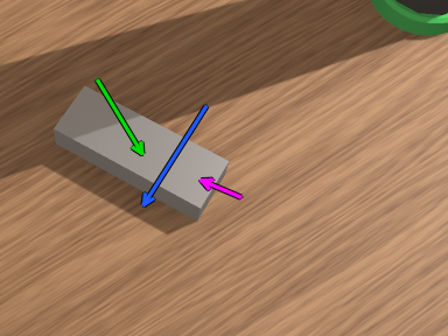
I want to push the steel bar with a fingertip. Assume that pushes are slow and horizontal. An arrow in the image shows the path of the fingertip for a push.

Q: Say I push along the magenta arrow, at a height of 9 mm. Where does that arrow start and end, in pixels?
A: From (240, 196) to (201, 180)

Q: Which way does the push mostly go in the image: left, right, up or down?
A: left

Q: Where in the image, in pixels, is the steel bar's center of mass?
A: (140, 152)

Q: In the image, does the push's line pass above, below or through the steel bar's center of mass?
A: Through it

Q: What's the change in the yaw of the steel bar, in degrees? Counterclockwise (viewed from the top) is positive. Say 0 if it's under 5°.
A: 0
